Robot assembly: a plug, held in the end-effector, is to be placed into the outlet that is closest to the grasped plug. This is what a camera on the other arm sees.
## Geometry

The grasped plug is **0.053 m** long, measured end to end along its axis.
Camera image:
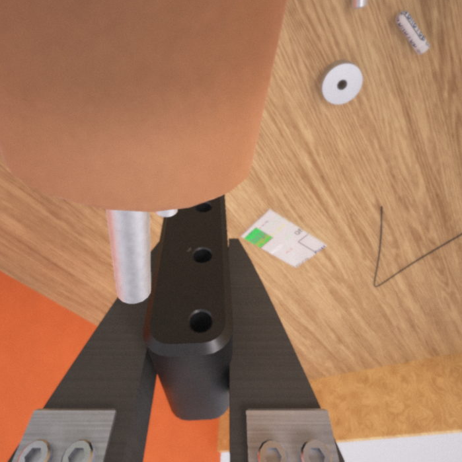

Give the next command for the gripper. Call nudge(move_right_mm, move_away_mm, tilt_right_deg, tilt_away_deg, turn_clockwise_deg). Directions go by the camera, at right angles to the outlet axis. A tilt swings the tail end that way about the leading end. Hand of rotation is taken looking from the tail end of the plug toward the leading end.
nudge(8.0, 8.3, -9, -2, -6)

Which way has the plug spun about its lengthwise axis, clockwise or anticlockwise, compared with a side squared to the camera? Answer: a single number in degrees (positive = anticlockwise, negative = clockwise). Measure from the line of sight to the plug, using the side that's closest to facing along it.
-15

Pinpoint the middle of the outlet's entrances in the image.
(201, 284)

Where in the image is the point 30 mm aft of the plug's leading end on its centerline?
(149, 19)

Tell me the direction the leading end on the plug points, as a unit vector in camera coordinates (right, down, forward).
[-0.14, 0.78, 0.60]

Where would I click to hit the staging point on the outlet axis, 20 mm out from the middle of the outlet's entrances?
(195, 220)

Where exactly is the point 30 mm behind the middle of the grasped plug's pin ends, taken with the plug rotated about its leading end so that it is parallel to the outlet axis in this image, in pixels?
(97, 17)

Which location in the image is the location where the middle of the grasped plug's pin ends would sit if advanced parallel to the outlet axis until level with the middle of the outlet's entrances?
(170, 322)

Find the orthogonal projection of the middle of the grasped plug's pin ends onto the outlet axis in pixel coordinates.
(194, 207)
